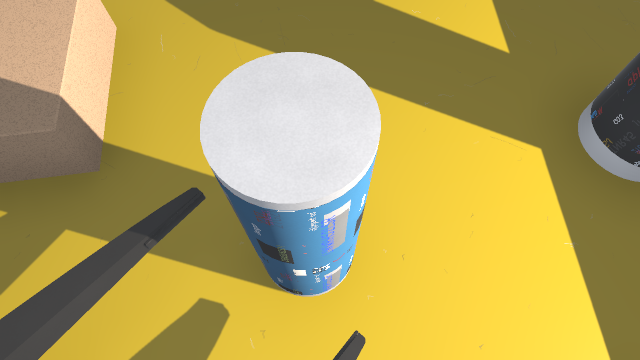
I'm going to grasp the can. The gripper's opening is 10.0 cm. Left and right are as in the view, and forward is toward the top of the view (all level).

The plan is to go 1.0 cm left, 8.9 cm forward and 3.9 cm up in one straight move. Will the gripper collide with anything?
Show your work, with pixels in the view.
Path of the gripper's tip: (274, 257) to (254, 58)
Height above the table: 4.2 cm to 8.1 cm
After 3.4 cm, a finger hits the can at (344, 254).
Answer: Yes.
